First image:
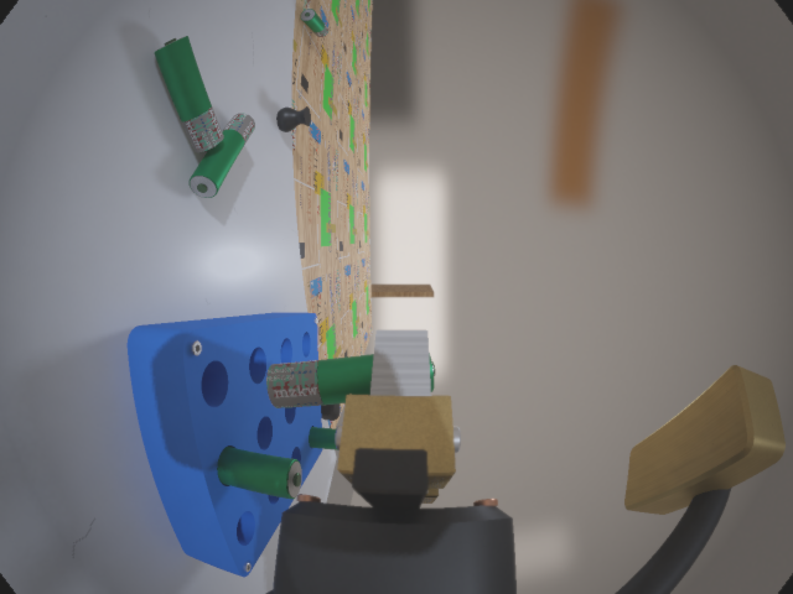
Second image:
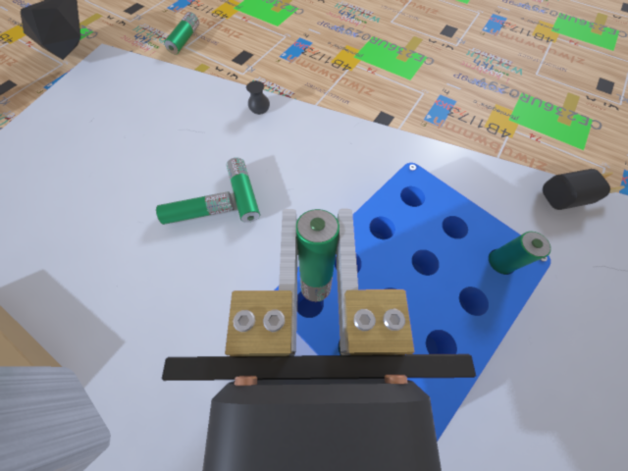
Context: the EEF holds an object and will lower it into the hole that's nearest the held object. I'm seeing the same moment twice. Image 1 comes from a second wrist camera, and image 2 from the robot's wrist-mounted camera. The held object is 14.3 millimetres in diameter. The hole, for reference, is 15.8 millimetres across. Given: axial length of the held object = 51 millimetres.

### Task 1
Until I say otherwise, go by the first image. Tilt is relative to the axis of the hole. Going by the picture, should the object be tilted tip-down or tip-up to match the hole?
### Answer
tip-up
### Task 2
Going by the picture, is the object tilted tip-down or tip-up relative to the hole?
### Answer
tip-down
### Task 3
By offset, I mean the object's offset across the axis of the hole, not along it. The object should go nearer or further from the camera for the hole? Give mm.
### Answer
Nearer, 4.6 mm.
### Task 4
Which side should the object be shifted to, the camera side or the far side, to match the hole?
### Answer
The camera side, 4.6 mm.
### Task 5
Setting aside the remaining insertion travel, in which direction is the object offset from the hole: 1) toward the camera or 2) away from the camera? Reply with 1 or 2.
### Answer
2
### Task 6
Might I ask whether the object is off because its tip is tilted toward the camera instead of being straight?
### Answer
Yes
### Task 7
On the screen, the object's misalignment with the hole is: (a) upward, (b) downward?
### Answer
(a) upward
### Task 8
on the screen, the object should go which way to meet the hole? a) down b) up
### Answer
a
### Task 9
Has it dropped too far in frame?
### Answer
No
